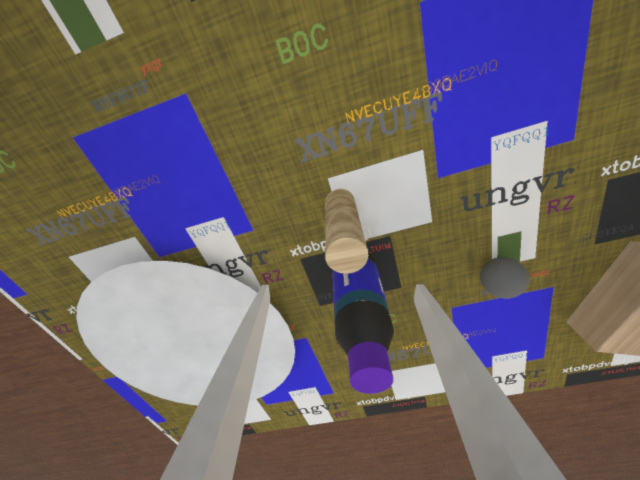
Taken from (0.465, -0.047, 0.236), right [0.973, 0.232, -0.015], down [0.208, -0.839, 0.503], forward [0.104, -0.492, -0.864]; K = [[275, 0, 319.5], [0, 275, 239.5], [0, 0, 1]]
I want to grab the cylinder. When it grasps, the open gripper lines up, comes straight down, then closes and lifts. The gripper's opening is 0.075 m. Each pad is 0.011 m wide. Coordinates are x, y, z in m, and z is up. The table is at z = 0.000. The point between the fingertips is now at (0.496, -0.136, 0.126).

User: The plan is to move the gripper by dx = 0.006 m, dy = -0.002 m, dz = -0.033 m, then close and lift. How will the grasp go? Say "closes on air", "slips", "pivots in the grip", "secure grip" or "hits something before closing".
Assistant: closes on air

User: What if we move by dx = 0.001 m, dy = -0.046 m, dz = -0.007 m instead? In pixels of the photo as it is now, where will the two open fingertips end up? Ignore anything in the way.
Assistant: (262, 339) and (383, 339)

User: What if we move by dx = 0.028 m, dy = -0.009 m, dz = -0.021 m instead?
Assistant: (318, 288) and (441, 288)
